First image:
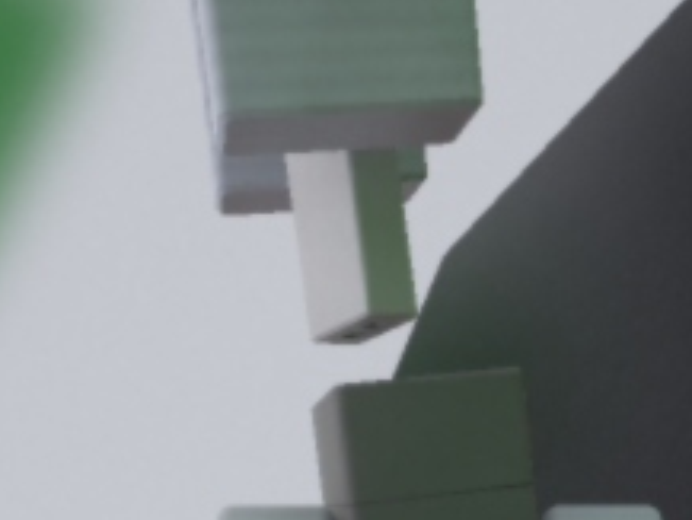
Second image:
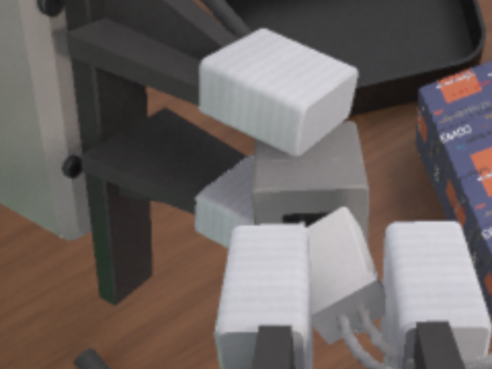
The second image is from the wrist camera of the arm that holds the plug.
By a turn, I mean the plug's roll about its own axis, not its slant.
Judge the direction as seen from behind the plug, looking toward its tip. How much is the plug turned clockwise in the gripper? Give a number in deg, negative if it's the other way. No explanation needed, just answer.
-29

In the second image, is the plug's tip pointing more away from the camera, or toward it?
Away

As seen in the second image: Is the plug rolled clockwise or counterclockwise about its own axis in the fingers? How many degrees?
Counterclockwise, 29°

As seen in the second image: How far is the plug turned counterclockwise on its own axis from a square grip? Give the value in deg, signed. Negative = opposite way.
29

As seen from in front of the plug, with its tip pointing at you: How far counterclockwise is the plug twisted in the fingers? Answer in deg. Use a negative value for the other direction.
-29
